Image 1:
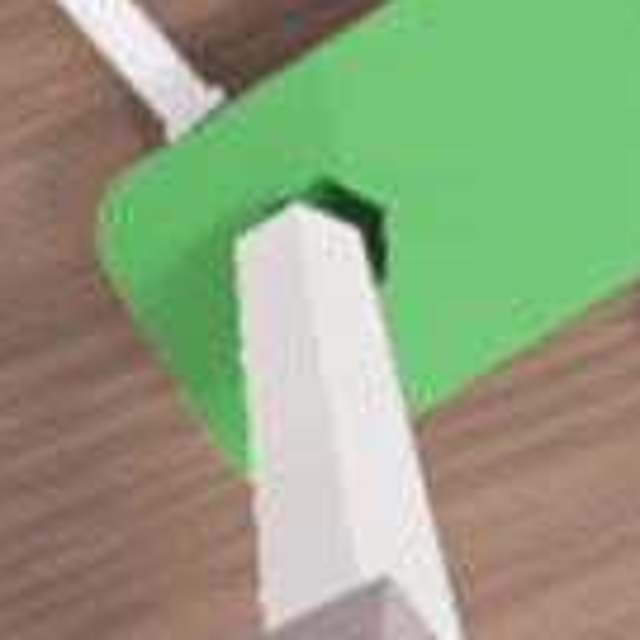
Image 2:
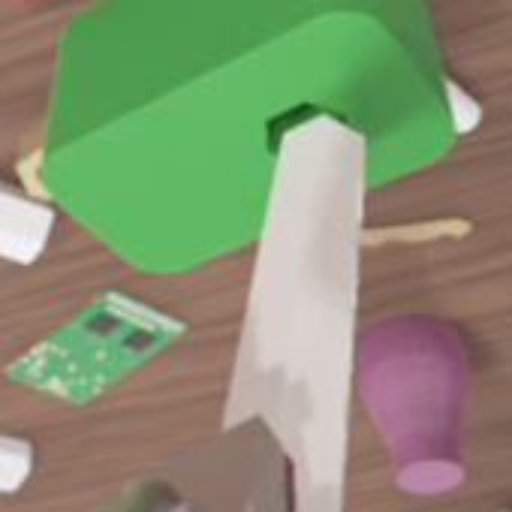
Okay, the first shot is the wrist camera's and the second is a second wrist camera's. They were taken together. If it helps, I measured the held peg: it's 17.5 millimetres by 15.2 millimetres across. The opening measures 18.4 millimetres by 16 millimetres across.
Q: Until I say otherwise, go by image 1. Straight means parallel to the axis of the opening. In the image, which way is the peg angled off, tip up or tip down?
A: Tip up

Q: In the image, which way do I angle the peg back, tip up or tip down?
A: Tip down

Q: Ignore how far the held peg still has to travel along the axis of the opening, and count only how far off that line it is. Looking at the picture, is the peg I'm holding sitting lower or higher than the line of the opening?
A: lower

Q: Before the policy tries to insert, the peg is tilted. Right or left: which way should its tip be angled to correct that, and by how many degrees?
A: Right, 9.7 degrees

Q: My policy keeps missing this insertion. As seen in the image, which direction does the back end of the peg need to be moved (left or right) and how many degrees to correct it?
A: Left, 9.7 degrees
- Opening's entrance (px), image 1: (326, 245)
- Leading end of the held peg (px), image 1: (298, 268)
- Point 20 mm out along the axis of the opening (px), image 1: (312, 273)
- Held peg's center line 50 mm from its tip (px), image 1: (336, 502)
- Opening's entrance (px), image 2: (306, 133)
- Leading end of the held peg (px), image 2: (324, 155)
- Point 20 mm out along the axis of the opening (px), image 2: (314, 212)
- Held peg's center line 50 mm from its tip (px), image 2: (299, 332)
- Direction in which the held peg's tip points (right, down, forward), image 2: [0.15, -0.39, 0.91]
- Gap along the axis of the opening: 7.4 mm
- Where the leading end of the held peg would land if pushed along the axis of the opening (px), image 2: (320, 127)
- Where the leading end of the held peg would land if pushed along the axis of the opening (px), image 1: (304, 258)
